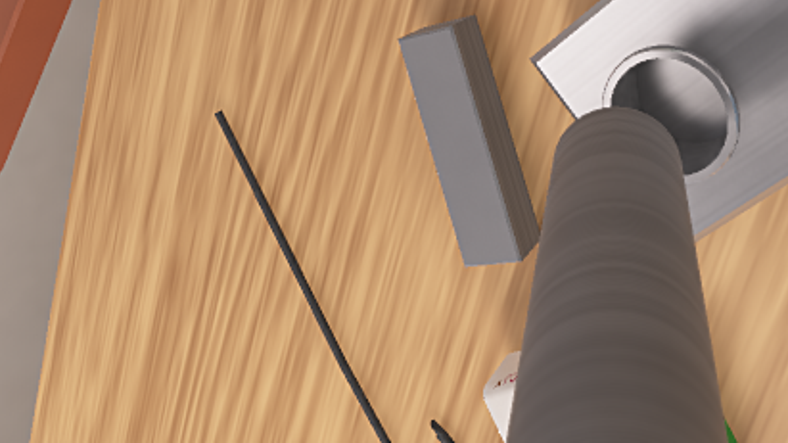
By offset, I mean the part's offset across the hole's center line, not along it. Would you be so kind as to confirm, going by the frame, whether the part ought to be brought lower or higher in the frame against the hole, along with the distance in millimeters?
Lower, 2.1 mm
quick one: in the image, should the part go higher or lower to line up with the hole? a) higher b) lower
b
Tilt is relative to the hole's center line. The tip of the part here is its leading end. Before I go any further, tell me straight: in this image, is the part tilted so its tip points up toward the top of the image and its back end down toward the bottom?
Yes
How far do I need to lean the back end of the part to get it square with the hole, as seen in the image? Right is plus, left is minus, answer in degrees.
-19°
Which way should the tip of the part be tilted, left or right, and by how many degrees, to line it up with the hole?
Right, 19 degrees
